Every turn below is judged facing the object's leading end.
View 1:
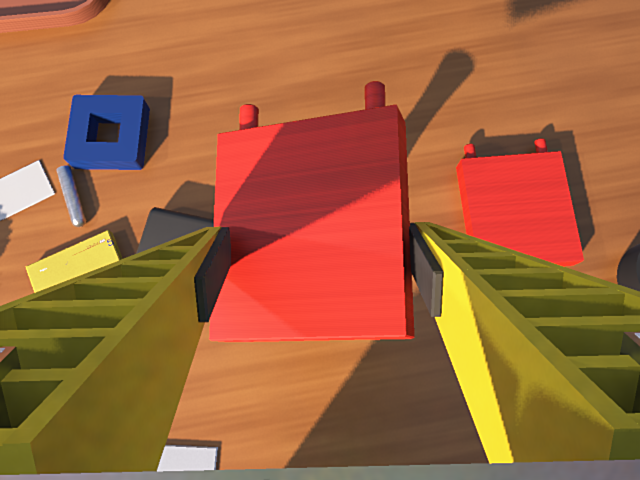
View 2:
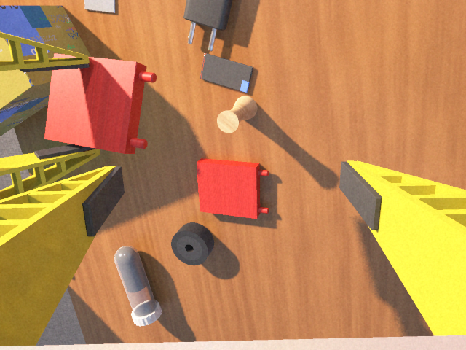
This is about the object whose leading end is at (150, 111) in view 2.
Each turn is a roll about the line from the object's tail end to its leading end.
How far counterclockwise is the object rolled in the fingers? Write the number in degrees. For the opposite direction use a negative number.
-20

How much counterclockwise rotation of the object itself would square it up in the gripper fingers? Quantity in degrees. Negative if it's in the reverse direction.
20

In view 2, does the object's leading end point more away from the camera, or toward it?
Toward
